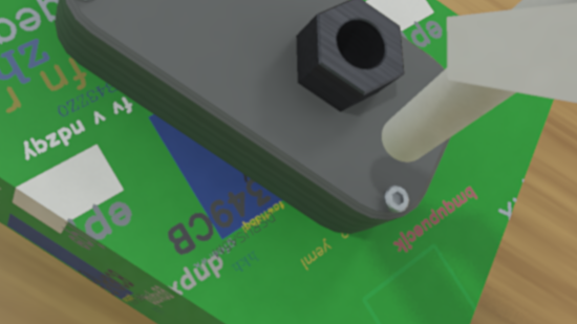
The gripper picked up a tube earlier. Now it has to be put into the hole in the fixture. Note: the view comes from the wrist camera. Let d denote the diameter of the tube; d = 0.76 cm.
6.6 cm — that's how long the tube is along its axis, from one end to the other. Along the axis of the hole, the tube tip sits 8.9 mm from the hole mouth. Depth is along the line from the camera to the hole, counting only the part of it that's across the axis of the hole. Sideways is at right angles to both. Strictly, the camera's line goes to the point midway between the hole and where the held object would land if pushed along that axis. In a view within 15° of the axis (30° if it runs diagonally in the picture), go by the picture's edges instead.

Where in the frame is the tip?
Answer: (404, 138)
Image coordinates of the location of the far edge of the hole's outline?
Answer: (380, 31)
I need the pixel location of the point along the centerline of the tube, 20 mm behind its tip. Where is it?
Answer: (453, 100)
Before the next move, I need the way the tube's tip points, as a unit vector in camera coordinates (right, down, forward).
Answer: [-0.14, 0.34, 0.93]
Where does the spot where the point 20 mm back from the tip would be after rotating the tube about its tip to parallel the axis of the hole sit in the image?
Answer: (476, 99)
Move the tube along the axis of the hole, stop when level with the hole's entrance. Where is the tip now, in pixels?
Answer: (378, 152)
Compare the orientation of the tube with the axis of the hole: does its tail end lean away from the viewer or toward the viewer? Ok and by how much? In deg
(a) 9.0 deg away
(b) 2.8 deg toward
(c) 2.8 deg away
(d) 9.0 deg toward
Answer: d
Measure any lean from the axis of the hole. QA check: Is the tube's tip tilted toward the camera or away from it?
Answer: The tip is tilted 9.0° away from the camera.
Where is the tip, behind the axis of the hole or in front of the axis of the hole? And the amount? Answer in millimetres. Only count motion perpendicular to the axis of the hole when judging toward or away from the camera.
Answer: In front, 10 mm
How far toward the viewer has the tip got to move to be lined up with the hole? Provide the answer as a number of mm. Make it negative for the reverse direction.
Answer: -10
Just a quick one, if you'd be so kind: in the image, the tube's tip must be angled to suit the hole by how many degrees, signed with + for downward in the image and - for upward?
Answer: -5.0°
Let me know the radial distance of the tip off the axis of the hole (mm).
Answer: 20 mm
